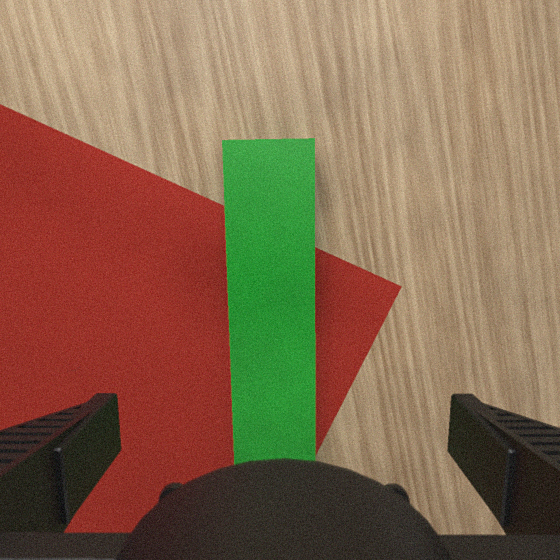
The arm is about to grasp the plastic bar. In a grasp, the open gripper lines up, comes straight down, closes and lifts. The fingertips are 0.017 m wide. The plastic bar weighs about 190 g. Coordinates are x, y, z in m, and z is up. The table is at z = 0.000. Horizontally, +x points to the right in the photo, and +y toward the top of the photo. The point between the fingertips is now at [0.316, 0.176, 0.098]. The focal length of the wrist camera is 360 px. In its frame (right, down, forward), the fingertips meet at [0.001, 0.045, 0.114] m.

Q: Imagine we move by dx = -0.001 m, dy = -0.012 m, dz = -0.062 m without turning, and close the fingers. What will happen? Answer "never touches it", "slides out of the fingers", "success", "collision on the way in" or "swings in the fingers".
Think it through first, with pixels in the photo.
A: Open fingertips: [176, 377] and [388, 377]
Their height above the table: 0.036 m
Way in: clear.
Between the pads: nothing. They close 0.013 m short of it.
Answer: never touches it
